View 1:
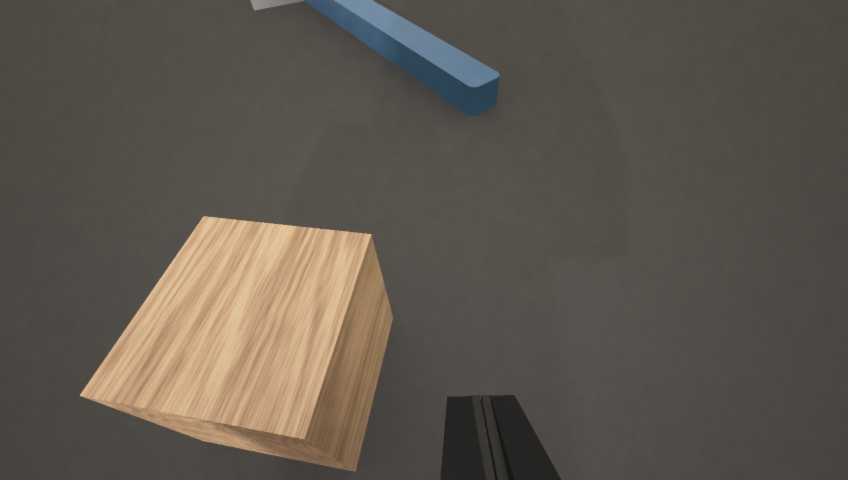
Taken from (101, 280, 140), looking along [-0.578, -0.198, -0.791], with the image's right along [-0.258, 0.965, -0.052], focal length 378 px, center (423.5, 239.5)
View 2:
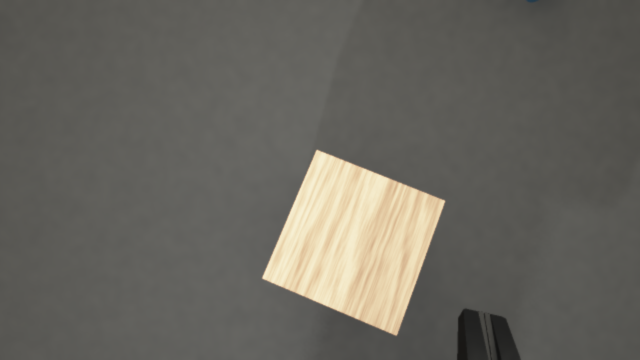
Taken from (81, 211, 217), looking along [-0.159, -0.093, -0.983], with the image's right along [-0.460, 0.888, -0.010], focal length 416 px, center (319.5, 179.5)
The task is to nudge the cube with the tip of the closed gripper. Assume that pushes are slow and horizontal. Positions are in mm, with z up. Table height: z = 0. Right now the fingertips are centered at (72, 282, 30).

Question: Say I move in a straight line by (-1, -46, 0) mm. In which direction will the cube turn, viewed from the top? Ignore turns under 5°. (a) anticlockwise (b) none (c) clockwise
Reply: b
